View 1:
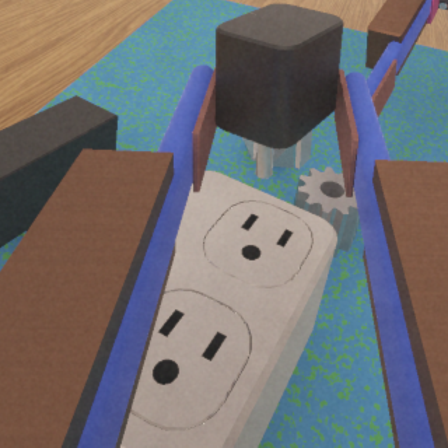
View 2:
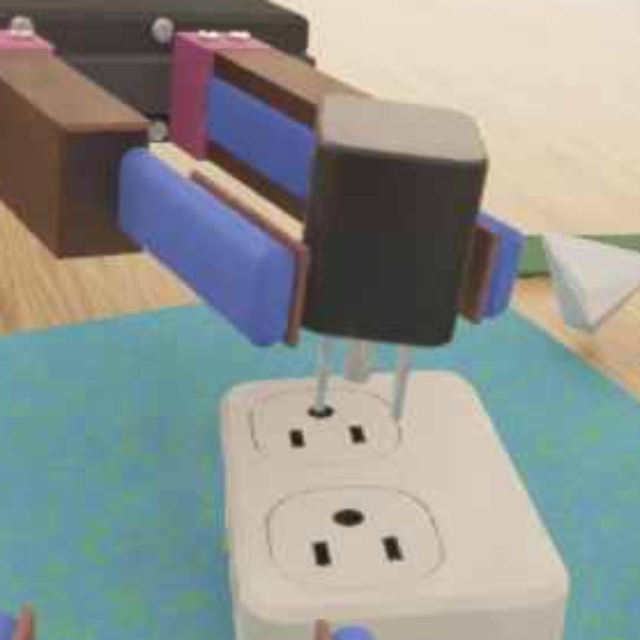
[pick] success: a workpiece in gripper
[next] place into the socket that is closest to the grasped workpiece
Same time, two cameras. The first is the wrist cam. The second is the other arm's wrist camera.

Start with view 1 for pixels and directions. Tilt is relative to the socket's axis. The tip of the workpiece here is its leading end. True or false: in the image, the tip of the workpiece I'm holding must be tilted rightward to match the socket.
False
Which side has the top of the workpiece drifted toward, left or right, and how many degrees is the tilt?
Left, 7°
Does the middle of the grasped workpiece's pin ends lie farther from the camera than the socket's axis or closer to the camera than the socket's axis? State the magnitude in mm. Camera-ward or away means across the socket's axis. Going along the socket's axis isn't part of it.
farther, 0.2 mm
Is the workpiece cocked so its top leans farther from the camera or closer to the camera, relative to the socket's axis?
farther
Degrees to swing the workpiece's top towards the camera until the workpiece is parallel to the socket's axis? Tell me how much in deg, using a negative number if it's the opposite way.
3
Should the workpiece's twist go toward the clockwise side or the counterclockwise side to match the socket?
counterclockwise
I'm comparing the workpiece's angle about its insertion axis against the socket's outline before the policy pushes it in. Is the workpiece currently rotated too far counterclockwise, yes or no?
No.
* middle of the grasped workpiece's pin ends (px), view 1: x=275, y=165
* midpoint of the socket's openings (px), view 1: x=260, y=240
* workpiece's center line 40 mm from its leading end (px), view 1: x=282, y=38
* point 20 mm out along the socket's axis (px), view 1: x=270, y=189
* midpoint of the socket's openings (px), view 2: x=352, y=535
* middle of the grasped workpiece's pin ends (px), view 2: x=356, y=394
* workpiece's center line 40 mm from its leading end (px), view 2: x=395, y=156
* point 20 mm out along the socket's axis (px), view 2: x=354, y=439
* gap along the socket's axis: 28.7 mm
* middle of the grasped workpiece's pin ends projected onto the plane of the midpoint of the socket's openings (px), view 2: x=353, y=535
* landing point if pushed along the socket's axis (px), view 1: x=259, y=239
